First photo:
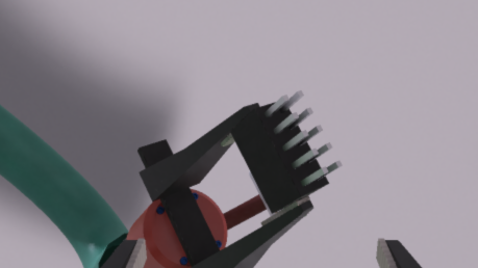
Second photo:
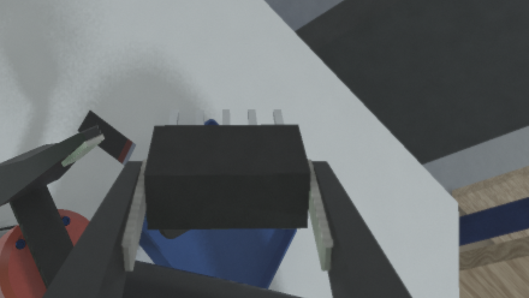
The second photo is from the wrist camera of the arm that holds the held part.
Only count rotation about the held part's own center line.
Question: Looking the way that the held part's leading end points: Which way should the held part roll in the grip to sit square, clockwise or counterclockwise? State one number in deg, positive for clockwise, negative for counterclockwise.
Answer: 0.0

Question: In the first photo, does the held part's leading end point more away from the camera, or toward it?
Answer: toward
